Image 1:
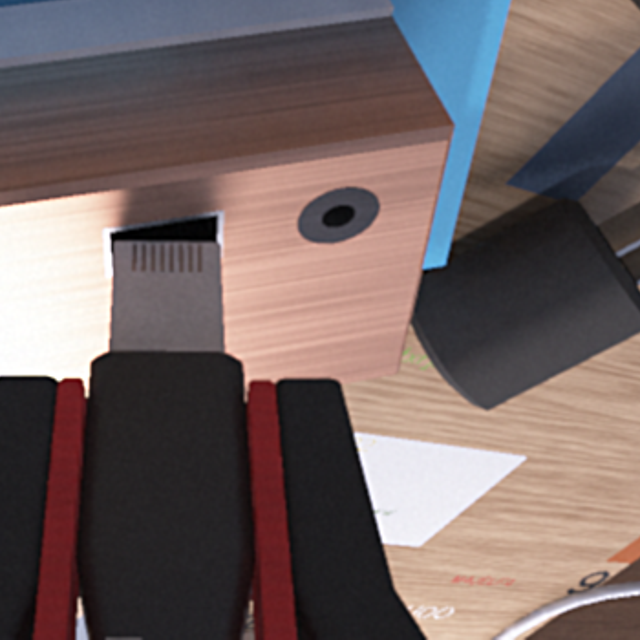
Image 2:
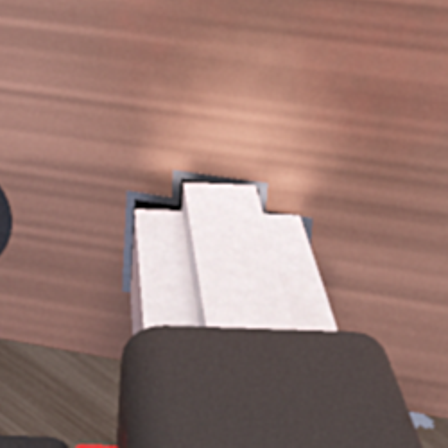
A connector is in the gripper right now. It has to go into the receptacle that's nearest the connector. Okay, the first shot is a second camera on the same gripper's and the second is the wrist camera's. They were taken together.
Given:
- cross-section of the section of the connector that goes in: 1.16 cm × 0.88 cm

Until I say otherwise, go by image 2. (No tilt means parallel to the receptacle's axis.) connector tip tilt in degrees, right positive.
-11.1

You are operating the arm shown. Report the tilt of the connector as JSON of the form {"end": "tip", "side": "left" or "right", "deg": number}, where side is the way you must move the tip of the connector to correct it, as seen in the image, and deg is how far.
{"end": "tip", "side": "right", "deg": 11.1}

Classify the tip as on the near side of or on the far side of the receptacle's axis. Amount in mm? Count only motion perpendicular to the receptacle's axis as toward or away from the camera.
Near side, 1 mm
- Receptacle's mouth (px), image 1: (164, 243)
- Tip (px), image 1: (167, 259)
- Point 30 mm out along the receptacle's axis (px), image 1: (228, 524)
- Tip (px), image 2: (213, 252)
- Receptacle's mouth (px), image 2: (215, 255)
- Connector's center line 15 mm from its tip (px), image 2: (247, 429)
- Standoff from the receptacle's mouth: 1 mm
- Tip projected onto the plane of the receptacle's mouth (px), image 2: (215, 240)
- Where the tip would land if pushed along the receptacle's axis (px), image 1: (164, 250)

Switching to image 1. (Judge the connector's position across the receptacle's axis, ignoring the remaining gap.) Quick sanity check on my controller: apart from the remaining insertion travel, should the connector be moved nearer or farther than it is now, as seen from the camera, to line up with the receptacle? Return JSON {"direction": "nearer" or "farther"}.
{"direction": "nearer"}
